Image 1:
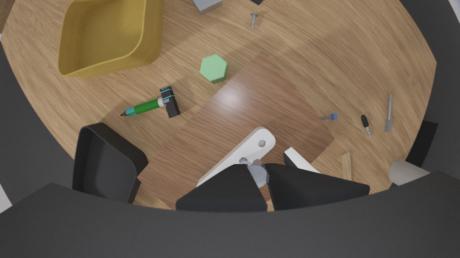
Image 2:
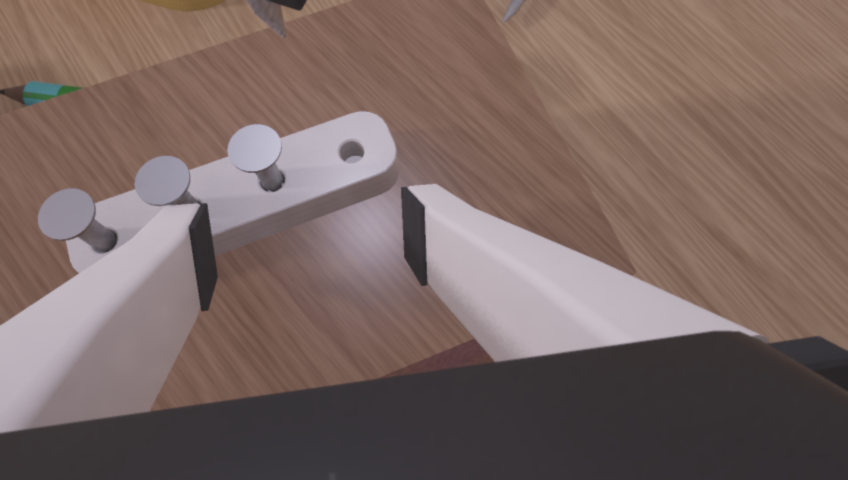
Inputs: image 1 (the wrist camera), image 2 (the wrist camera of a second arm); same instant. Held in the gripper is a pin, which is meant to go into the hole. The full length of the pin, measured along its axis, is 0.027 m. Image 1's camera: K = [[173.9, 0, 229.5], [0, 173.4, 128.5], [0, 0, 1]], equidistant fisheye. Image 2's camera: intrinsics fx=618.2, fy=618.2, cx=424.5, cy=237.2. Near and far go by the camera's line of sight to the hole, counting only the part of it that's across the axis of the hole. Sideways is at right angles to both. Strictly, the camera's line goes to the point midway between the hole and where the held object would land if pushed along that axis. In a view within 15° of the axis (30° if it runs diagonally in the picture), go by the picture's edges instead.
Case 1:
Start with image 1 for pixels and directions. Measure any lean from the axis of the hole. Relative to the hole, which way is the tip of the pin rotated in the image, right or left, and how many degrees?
Right, 10 degrees

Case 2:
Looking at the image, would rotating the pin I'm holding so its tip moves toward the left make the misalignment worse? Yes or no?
No

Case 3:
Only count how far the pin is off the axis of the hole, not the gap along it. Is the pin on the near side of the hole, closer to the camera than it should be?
Yes

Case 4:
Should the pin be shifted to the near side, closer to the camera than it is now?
No

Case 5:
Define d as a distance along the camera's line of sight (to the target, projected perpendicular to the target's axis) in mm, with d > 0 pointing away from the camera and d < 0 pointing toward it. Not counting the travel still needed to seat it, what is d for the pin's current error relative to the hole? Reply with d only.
-6.4

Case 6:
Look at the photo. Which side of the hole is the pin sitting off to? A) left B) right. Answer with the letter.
A
